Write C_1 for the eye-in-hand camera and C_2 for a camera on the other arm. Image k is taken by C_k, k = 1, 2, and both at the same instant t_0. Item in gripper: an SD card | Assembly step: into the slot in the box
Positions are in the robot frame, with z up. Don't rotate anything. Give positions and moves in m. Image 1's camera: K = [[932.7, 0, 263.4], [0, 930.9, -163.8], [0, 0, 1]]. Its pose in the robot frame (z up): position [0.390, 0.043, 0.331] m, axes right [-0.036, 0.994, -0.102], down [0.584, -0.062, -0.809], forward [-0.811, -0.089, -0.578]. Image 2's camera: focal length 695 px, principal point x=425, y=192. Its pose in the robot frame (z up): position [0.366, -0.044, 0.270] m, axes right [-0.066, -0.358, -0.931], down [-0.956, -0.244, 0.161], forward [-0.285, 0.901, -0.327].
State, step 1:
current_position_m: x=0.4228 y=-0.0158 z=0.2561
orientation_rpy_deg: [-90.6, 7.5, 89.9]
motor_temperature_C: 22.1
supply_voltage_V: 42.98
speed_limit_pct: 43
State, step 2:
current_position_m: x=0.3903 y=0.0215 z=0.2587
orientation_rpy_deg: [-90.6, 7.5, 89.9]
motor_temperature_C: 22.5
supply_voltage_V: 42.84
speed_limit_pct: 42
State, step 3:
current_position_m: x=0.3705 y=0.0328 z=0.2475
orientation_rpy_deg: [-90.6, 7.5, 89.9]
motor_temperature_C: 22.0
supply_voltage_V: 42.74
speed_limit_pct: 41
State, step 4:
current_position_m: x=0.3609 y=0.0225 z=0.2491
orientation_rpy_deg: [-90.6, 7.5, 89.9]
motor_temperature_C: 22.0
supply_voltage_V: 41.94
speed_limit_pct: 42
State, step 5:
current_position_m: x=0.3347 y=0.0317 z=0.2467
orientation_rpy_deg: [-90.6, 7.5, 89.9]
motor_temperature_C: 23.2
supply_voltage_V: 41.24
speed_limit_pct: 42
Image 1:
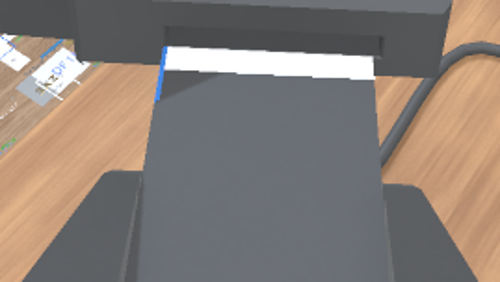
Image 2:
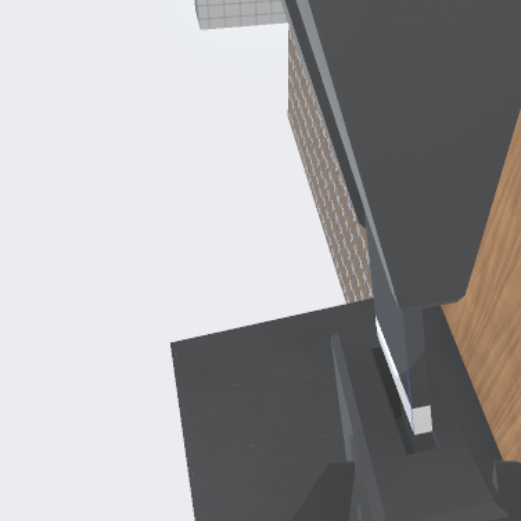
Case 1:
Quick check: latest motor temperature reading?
23.2 C

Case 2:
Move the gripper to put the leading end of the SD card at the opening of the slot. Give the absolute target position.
x=0.3327 y=0.0323 z=0.2468

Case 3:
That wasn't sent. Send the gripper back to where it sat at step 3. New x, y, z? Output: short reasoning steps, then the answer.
Now at x=0.3347 y=0.0317 z=0.2467
Move by x=0.0358 y=0.0011 z=0.0008
x: 0.3347 + 0.0358 = 0.3705
y: 0.0317 + 0.0011 = 0.0328
z: 0.2467 + 0.0008 = 0.2475
So: x=0.3705 y=0.0328 z=0.2475
